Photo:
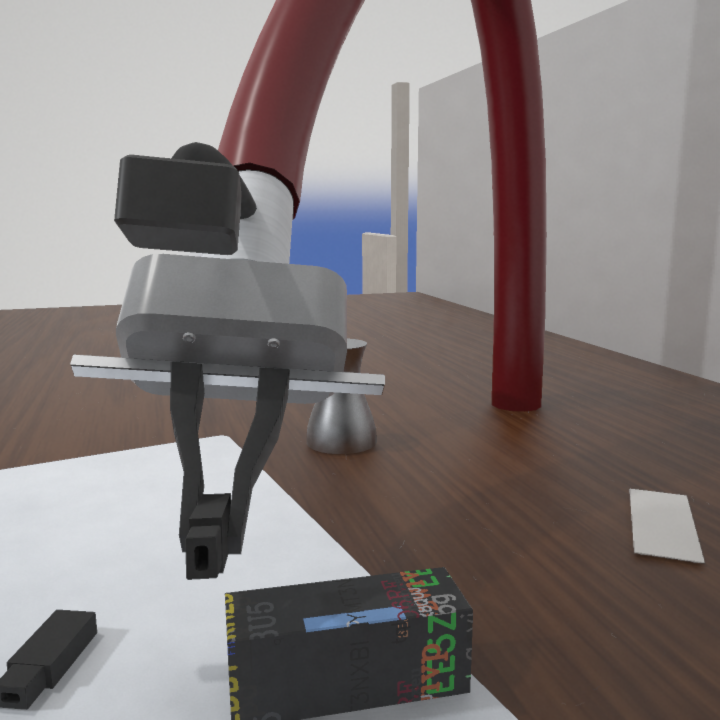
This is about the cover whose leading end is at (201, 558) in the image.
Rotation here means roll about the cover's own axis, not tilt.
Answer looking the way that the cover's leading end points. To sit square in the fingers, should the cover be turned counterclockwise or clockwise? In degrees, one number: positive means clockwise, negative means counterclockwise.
-5.3
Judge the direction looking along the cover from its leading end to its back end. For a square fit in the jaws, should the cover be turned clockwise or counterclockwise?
Clockwise
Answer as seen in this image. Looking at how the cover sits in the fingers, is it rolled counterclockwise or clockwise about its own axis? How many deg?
5.3° counterclockwise
